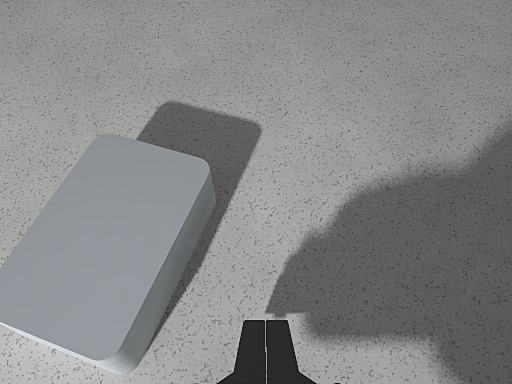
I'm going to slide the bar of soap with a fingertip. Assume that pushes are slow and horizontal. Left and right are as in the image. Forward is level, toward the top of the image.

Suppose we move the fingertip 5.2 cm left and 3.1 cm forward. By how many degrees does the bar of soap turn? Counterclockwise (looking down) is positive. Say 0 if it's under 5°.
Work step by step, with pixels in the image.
The push goes from (265, 330) to (137, 254).
In the image, it goes mostly left.
The center of mass is at (114, 243).
The push's line passes through the center of mass.
Pushing left, through the center of mass, slides it with almost no turn.
Answer: 0

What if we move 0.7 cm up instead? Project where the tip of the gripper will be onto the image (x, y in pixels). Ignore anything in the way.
(265, 323)

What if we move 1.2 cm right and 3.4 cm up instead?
(304, 300)

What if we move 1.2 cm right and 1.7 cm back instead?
(302, 378)
